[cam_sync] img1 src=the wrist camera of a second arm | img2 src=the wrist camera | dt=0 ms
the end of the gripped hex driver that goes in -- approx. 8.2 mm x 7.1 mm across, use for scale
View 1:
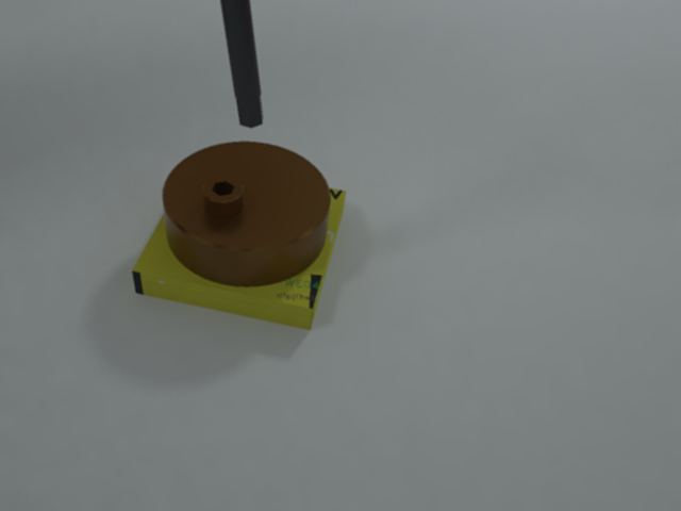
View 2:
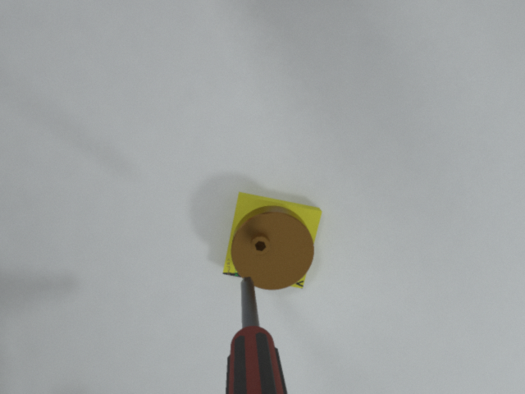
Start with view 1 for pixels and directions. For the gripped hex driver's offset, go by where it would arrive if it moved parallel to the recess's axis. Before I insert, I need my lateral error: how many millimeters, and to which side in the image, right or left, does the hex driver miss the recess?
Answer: 9.7 mm, right

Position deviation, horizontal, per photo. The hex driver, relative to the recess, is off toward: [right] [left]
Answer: Right

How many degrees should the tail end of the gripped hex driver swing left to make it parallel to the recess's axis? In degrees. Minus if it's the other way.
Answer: -7

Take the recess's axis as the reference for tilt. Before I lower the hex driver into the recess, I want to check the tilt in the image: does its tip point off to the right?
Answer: Yes

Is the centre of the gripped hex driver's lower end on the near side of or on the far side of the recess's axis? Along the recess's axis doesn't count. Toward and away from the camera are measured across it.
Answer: Near side

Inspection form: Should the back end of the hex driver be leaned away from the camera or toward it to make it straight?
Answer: The back end should be leaned 3° toward the camera.

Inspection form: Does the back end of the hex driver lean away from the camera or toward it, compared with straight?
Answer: The back end leans 3° away from the camera.
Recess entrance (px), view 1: [223, 188]
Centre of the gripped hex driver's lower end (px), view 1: [251, 122]
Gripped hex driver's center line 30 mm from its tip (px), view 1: [239, 31]
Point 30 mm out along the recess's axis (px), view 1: [221, 118]
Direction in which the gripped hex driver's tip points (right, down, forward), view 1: [0.03, 0.73, 0.69]
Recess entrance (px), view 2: [260, 246]
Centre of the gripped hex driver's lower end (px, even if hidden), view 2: [247, 282]
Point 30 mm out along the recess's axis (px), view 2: [261, 262]
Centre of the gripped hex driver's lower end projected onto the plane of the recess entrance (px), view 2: [248, 259]
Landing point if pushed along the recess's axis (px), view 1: [250, 207]

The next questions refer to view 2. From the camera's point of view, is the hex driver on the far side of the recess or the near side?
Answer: The far side

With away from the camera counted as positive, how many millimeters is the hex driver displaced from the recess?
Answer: 10.5 mm

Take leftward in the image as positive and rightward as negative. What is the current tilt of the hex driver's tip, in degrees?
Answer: 3°

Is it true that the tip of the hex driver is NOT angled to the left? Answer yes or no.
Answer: no
